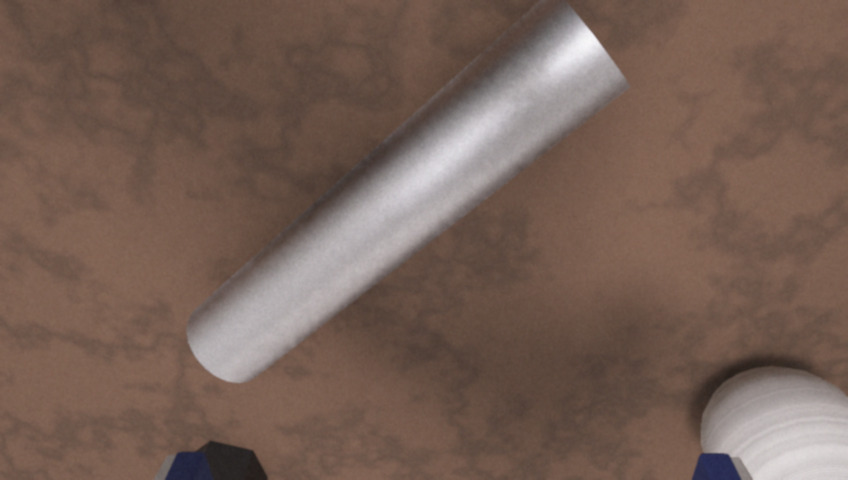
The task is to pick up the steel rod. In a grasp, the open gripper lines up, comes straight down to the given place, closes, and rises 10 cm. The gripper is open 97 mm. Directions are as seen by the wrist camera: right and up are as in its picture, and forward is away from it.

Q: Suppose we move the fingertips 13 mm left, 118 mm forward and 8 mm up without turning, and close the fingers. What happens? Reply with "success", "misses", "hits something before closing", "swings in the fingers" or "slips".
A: hits something before closing
